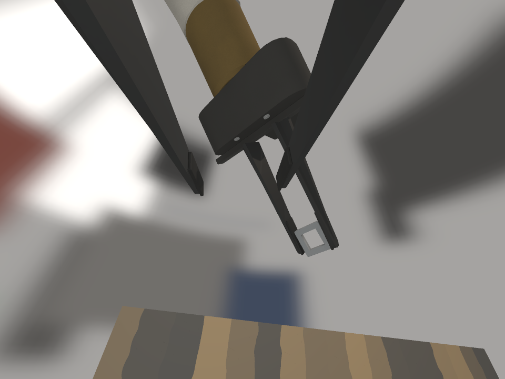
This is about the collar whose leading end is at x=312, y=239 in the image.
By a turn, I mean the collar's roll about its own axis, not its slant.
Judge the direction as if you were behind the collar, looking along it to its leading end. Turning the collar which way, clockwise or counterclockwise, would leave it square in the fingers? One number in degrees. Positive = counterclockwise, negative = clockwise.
8
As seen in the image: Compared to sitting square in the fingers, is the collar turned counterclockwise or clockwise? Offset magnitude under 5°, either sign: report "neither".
Counterclockwise
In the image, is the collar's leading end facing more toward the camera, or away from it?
Toward
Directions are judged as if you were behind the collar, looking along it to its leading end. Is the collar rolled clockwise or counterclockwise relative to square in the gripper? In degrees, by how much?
8° clockwise
